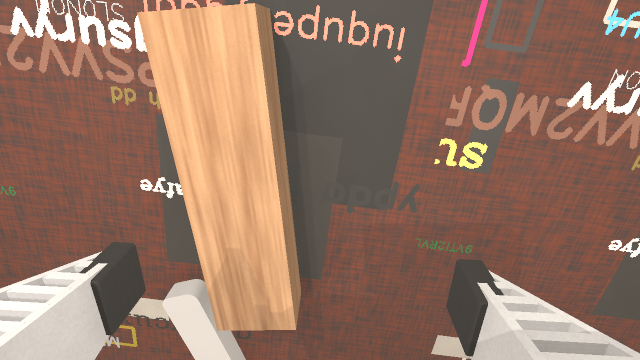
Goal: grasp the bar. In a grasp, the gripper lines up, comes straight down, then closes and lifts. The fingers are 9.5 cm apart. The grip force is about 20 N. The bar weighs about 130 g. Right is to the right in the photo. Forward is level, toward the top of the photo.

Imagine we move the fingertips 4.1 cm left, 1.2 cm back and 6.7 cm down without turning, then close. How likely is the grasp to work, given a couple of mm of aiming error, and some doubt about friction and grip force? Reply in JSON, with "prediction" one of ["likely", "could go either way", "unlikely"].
{"prediction": "likely"}

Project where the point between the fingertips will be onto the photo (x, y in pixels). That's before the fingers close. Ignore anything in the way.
[228, 205]

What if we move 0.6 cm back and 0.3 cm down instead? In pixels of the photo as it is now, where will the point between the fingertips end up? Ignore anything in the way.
[295, 283]

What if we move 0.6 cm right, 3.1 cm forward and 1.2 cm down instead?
[315, 166]

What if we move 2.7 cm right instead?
[383, 278]

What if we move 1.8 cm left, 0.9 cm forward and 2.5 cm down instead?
[251, 210]
